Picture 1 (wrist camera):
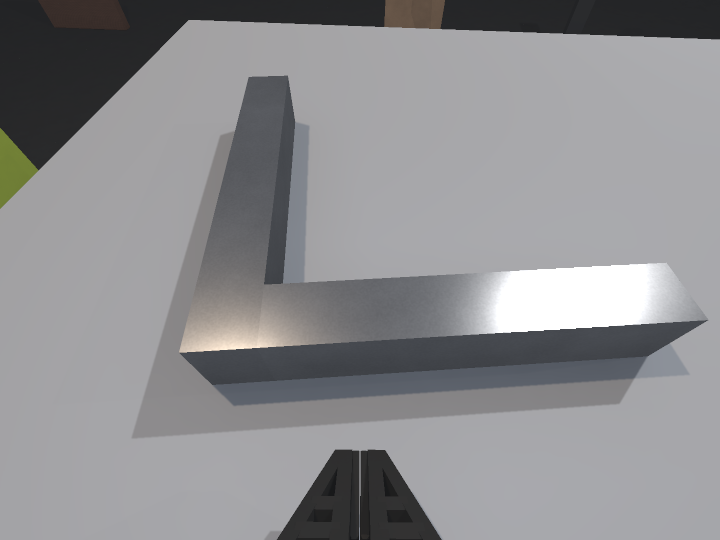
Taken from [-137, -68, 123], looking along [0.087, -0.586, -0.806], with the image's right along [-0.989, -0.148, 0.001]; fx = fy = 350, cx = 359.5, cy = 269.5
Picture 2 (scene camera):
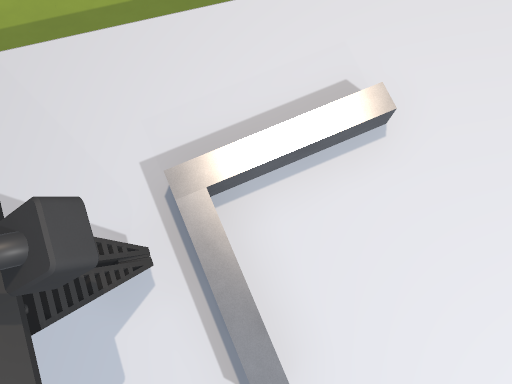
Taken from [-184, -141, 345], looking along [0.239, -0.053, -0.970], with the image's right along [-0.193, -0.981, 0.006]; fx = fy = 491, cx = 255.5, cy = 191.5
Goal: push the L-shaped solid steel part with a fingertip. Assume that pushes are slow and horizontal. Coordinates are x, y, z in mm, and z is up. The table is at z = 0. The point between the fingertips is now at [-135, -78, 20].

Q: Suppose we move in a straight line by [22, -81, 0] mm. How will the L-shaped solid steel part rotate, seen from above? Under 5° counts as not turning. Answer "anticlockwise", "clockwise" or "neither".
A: neither

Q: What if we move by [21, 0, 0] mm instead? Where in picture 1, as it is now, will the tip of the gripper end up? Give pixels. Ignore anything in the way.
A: [280, 463]

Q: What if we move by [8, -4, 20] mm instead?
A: [328, 438]

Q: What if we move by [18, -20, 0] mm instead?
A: [309, 389]

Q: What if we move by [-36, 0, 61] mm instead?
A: [700, 468]
